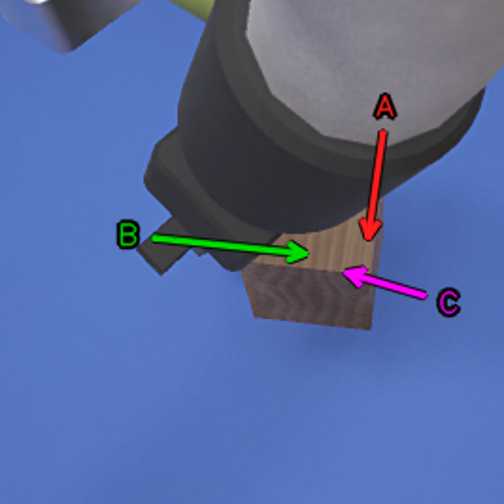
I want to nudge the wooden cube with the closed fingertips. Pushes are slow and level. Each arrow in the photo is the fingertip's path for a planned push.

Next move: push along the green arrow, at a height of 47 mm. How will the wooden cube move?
It slides, and turns counterclockwise by about 40° (seen from above).

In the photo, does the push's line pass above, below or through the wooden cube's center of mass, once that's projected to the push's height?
Below it

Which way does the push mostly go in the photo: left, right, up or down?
right
